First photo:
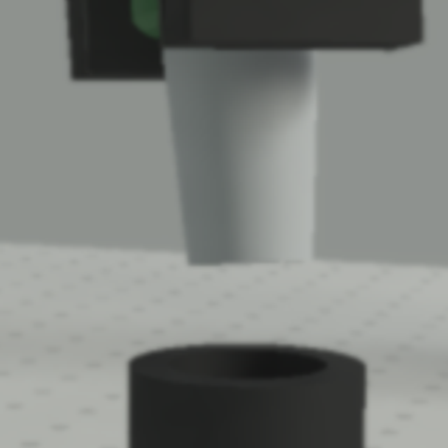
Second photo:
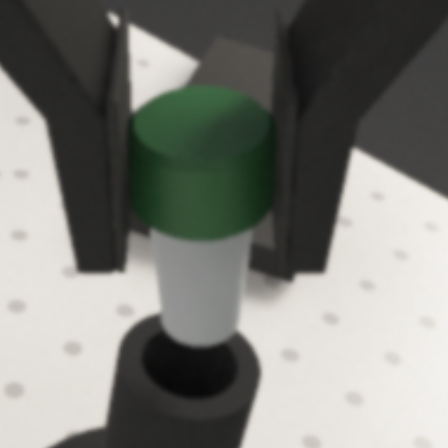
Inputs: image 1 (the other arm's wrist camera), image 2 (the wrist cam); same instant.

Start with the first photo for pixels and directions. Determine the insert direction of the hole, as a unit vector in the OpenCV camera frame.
[-0.03, 0.99, 0.13]

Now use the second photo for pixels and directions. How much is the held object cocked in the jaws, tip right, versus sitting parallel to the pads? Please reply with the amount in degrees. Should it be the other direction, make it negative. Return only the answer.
0.0

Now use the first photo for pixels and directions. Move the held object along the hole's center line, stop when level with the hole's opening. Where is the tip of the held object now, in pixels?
(248, 363)

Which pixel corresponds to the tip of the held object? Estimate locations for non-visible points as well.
(249, 263)

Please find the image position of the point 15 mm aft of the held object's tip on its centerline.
(241, 84)

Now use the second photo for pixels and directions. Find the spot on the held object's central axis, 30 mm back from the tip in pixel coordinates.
(201, 129)

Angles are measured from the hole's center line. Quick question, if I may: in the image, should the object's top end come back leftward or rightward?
It should come back 9.3° rightward.

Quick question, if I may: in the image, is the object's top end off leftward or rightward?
It is off 9.3° leftward.

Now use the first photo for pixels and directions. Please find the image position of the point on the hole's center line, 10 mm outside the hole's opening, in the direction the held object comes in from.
(249, 246)

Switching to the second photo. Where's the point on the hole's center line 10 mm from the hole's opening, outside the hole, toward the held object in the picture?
(202, 309)

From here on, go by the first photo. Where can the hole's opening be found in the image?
(247, 363)

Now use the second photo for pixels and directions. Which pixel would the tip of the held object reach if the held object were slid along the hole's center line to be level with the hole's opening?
(190, 361)

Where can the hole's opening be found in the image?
(189, 361)

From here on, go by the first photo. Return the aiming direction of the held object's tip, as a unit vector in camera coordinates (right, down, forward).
[0.05, 1.00, -0.01]

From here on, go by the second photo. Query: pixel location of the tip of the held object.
(201, 317)

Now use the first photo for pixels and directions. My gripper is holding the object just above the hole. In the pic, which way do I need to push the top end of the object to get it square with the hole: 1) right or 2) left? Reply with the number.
1
